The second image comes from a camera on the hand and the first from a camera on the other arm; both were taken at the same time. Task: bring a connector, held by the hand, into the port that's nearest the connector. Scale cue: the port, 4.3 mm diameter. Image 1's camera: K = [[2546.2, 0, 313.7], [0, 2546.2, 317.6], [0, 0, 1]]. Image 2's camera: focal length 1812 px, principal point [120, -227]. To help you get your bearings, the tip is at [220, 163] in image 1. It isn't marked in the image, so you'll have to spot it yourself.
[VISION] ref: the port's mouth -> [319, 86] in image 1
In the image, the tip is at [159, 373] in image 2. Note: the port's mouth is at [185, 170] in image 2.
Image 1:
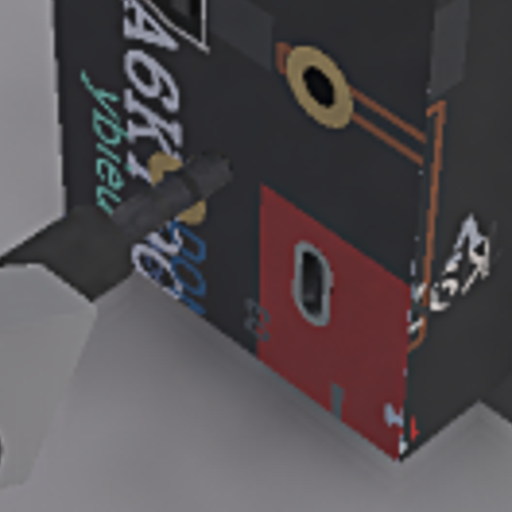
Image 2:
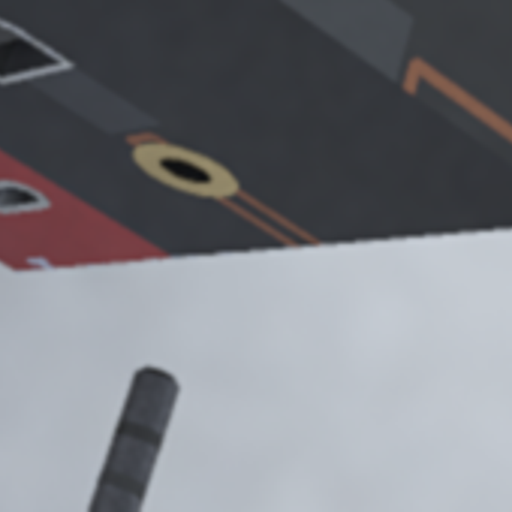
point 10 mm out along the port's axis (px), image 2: [143, 292]
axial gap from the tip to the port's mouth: 15.1 mm

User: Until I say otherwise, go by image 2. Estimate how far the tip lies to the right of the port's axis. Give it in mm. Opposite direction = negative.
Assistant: 3.0

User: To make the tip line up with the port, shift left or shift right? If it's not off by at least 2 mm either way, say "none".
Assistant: left
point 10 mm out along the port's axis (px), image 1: [242, 138]
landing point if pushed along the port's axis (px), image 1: [339, 84]

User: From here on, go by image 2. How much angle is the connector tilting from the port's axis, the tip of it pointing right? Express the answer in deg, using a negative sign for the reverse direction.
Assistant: 0

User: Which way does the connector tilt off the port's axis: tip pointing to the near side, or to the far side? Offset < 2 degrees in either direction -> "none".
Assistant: none
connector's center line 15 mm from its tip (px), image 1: [94, 247]
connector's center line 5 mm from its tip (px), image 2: [137, 441]
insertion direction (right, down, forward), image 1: [0.70, -0.51, 0.51]
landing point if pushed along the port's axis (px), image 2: [223, 183]
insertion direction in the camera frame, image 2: [0.33, -0.79, 0.51]
